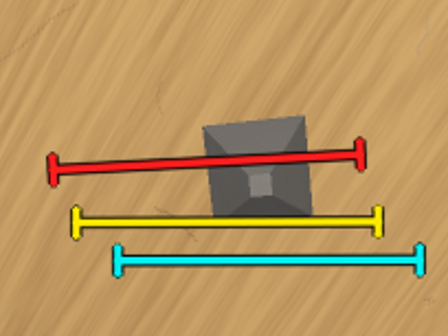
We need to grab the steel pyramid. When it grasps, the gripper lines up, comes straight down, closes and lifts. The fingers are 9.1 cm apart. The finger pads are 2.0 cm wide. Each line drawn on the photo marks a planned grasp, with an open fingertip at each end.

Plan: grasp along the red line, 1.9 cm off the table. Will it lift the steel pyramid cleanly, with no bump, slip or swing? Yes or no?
Yes
